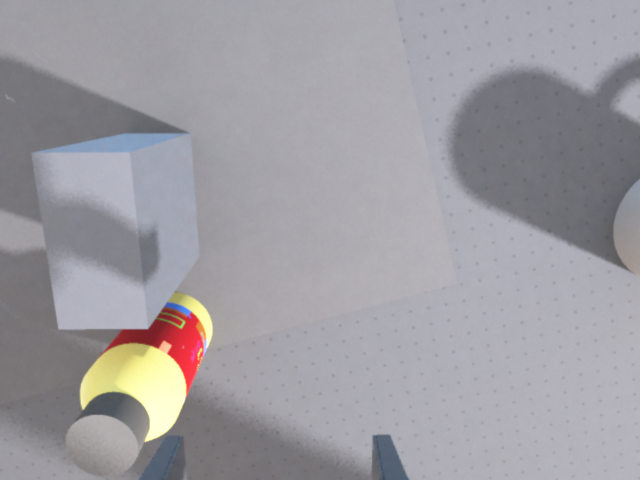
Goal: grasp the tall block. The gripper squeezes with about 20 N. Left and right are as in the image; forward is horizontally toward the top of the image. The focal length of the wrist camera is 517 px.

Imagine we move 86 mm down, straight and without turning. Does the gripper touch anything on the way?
No
